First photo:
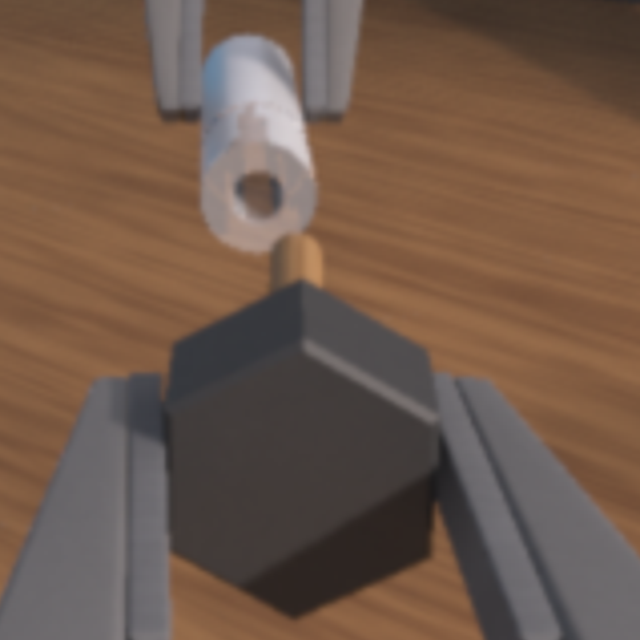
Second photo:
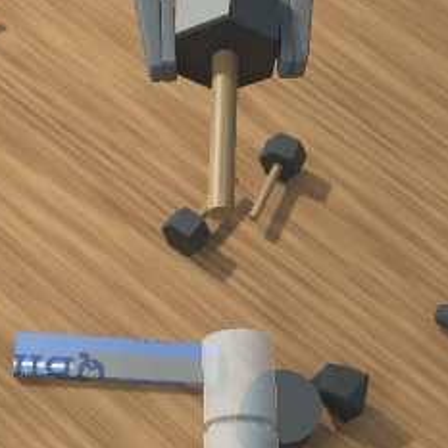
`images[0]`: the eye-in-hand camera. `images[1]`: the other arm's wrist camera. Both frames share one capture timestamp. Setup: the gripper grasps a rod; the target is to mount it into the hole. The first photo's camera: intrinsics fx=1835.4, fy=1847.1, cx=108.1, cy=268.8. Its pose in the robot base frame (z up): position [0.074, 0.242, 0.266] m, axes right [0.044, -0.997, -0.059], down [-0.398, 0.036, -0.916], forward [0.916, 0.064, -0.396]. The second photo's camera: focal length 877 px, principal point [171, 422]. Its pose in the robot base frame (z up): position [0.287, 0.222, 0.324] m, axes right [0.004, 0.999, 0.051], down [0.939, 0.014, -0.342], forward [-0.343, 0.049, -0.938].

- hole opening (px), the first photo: [258, 197]
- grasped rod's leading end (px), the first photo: [295, 257]
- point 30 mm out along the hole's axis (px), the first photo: [269, 315]
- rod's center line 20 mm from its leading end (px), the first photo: [296, 356]
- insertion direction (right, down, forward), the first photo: [0.05, -0.33, 0.94]
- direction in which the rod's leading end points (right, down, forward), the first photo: [0.09, -0.35, 0.93]
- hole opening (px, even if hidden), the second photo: [238, 342]
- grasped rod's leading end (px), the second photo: [220, 213]
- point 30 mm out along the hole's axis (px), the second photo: [234, 166]
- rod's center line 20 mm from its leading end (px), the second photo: [224, 104]
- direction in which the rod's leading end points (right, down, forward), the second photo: [-0.04, 0.95, -0.30]
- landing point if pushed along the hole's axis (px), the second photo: [223, 338]
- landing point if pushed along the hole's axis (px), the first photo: [284, 182]
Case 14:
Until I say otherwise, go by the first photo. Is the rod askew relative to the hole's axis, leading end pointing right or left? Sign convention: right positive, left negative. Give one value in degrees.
3
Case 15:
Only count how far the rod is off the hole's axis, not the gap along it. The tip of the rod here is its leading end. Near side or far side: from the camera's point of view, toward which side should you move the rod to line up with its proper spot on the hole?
Far side
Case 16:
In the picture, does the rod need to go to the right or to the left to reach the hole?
It needs to go to the left.
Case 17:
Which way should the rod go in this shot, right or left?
It should go left.
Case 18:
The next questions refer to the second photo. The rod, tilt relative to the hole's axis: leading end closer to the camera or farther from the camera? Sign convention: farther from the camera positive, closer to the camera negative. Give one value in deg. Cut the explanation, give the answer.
-1
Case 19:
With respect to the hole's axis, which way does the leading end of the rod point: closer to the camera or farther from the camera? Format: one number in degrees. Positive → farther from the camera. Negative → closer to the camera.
-1
